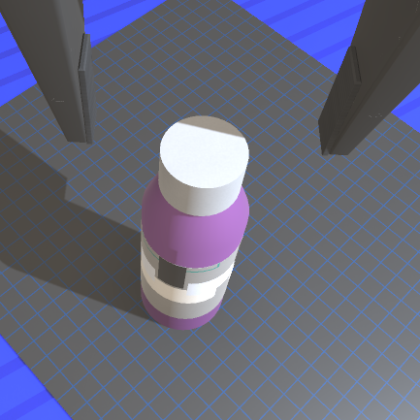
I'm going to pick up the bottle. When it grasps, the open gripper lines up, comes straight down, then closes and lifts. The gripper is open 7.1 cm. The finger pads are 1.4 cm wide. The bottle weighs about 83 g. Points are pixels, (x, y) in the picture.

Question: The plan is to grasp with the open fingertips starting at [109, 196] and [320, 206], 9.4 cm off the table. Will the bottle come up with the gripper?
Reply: Yes
